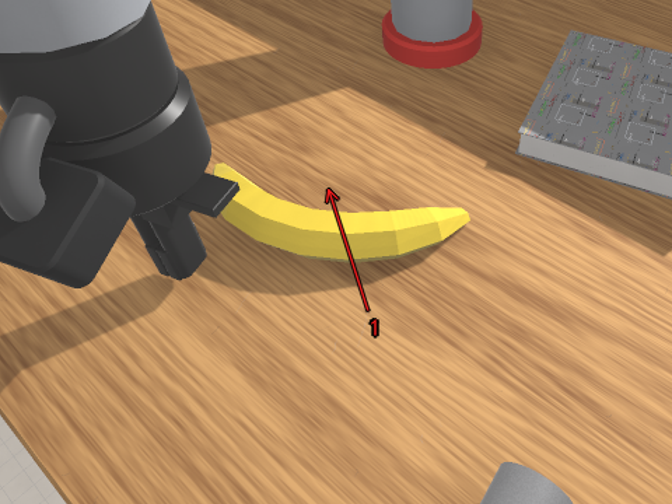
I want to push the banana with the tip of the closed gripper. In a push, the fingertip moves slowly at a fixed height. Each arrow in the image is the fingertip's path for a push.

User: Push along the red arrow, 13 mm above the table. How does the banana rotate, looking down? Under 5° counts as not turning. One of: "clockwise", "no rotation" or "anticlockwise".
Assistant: anticlockwise
